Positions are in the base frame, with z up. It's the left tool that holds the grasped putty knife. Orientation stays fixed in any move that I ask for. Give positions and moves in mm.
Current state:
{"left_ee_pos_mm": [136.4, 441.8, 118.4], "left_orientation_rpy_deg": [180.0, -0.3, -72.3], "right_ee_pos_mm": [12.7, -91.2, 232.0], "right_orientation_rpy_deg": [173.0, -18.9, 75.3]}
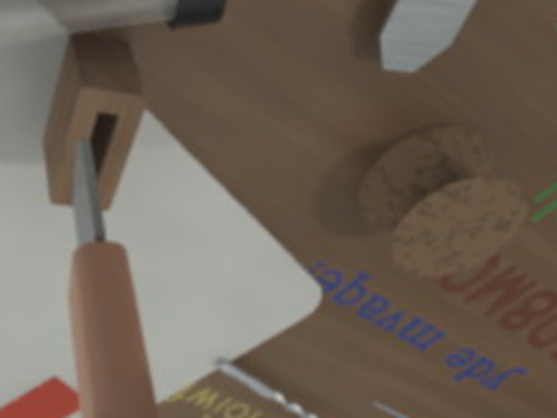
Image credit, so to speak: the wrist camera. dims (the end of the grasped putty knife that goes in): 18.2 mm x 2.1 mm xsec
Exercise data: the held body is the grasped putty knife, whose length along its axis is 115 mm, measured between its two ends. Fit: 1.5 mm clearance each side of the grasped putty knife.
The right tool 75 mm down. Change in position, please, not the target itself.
[0.0, 0.0, -75.0]
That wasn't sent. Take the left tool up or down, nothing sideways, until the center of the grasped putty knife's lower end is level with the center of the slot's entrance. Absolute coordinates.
[136.4, 441.8, 113.9]
